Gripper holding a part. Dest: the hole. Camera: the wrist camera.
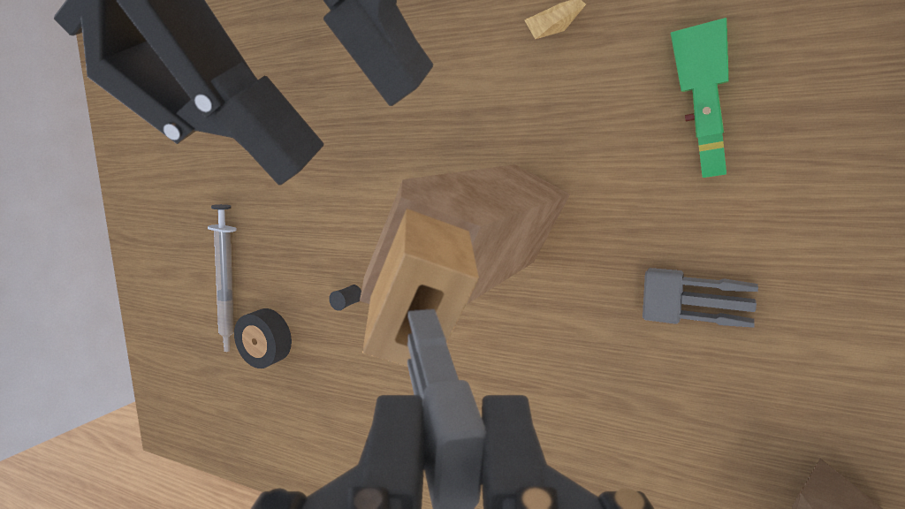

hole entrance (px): (418, 317)
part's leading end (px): (420, 337)
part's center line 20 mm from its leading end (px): (435, 388)
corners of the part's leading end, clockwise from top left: (408, 311), (435, 309), (432, 362), (407, 364)
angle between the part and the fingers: 14 degrees
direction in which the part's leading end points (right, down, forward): [-0.22, -0.48, 0.85]
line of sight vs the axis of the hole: 33 degrees
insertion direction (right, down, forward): [-0.06, -0.44, 0.90]
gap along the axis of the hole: 6 mm
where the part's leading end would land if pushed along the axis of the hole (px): (420, 325)
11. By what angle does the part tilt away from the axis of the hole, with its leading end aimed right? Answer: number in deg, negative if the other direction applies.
-10
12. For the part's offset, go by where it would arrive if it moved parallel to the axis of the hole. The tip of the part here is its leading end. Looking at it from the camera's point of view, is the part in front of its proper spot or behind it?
behind
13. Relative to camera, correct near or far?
Near
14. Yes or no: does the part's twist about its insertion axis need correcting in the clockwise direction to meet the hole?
Yes
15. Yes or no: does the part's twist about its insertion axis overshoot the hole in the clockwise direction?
No
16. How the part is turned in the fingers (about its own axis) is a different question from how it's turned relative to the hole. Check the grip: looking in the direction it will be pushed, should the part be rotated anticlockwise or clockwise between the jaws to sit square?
It should be rotated anticlockwise between the jaws.
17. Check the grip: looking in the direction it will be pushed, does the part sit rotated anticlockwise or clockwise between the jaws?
It sits rotated clockwise between the jaws.
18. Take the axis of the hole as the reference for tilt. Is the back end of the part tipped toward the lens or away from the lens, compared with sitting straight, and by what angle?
Away from the lens, 3°
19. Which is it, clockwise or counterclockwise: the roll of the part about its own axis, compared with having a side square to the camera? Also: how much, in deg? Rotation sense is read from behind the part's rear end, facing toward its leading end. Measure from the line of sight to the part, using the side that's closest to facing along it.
14 degrees clockwise
